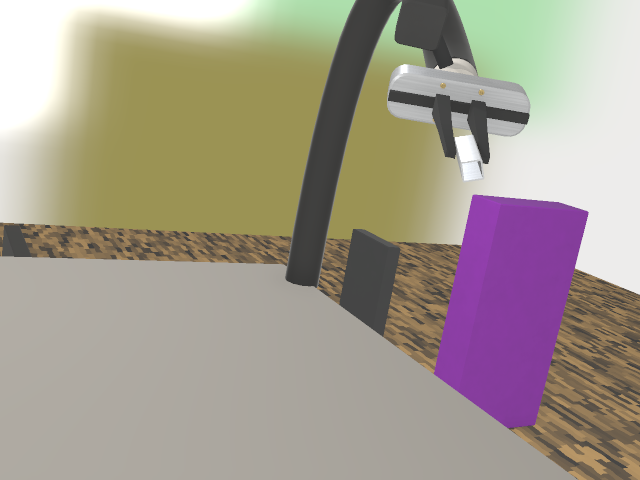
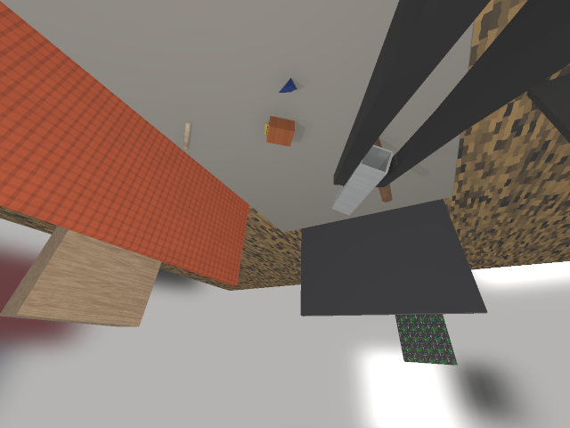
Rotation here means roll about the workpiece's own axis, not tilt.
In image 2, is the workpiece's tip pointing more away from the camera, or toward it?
Away
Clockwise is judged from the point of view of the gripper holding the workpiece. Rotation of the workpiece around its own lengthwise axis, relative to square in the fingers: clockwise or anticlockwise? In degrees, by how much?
Clockwise, 19.9°
